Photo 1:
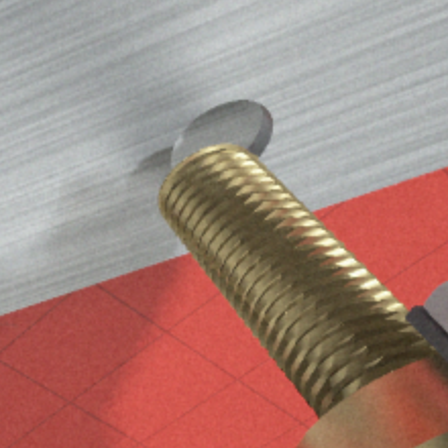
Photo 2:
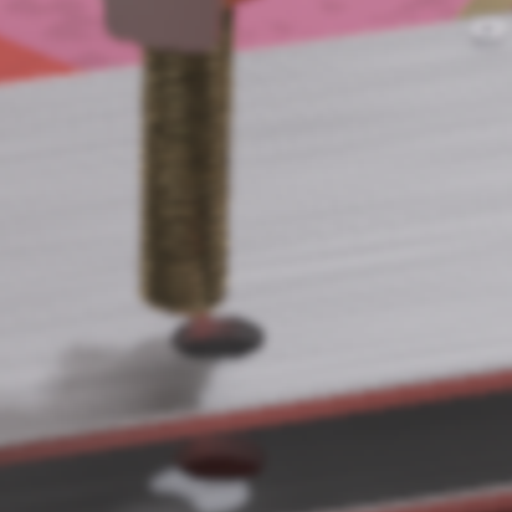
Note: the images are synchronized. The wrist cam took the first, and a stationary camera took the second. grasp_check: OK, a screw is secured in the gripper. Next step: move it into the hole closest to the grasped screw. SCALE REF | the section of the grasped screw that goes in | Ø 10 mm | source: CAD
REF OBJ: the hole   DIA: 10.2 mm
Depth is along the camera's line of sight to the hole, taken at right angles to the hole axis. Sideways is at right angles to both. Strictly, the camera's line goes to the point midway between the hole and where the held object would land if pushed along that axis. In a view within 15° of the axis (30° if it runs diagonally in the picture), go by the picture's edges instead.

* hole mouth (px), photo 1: (221, 144)
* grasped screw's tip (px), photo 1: (204, 184)
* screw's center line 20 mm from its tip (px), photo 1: (300, 294)
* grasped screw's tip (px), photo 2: (182, 295)
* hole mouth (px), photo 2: (218, 337)
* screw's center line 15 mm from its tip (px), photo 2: (185, 169)
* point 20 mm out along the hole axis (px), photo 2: (215, 170)
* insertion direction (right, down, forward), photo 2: [0.05, 0.89, 0.45]
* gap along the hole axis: 0.57 cm
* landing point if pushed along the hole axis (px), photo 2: (183, 343)
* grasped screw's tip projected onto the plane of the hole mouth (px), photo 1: (183, 158)
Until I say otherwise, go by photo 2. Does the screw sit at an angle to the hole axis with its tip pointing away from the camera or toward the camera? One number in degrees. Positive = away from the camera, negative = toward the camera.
0
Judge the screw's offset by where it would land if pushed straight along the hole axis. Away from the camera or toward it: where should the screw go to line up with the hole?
Away from it
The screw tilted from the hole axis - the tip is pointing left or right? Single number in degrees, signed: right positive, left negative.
-2
